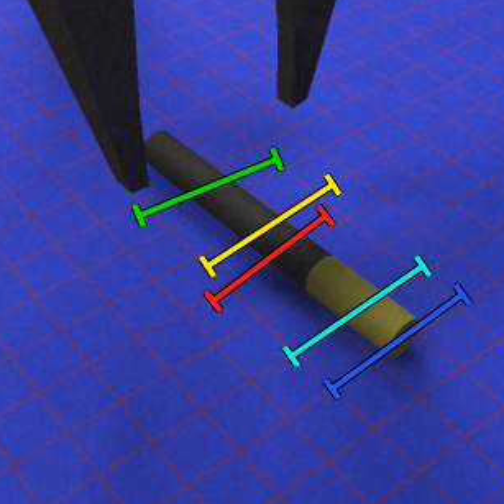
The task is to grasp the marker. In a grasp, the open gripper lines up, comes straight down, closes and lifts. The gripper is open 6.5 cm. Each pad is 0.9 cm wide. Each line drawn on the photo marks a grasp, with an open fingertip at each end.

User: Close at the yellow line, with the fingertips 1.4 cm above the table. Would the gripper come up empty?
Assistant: Yes
